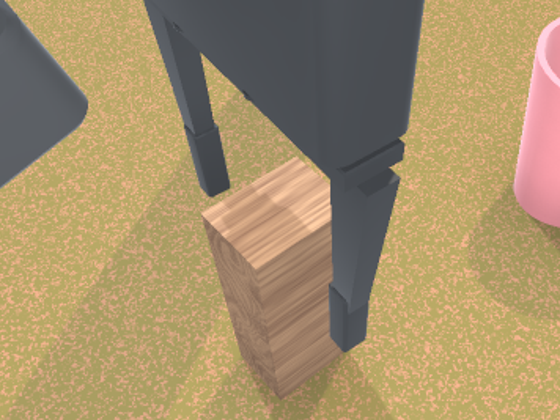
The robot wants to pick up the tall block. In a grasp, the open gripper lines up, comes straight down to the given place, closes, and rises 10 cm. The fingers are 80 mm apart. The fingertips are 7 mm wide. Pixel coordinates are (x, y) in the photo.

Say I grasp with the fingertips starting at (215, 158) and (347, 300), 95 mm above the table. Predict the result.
It's held firmly, and lifts cleanly.
